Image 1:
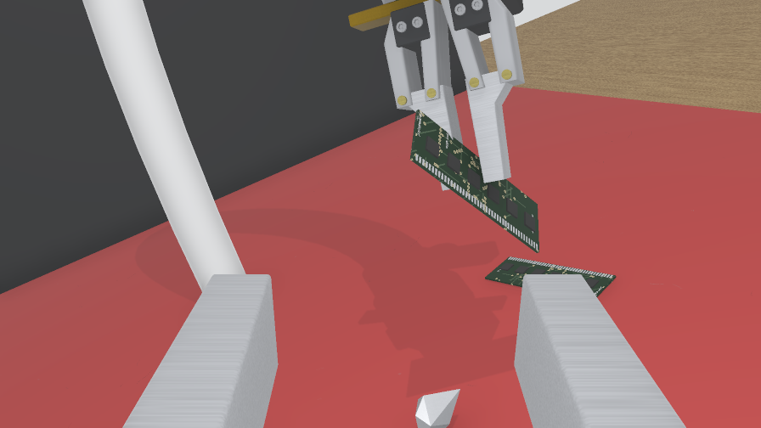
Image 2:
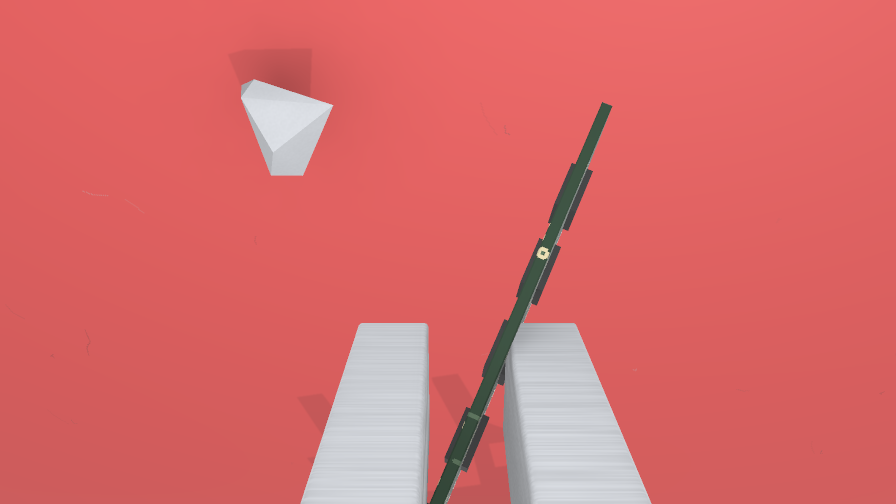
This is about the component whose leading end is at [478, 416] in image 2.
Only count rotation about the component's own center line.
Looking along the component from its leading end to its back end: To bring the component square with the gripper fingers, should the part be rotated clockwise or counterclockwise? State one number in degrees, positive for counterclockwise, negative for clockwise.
-24
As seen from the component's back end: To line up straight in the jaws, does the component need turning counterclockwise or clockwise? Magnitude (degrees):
Counterclockwise, 24 degrees
